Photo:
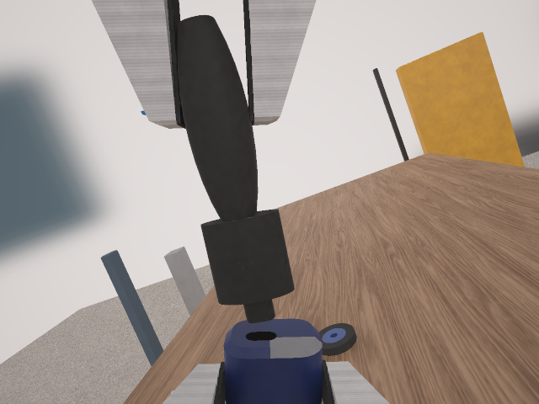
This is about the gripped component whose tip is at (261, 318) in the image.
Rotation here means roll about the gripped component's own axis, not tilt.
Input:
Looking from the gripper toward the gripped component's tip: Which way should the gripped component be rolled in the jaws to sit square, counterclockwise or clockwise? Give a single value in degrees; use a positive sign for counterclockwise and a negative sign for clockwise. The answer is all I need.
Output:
8
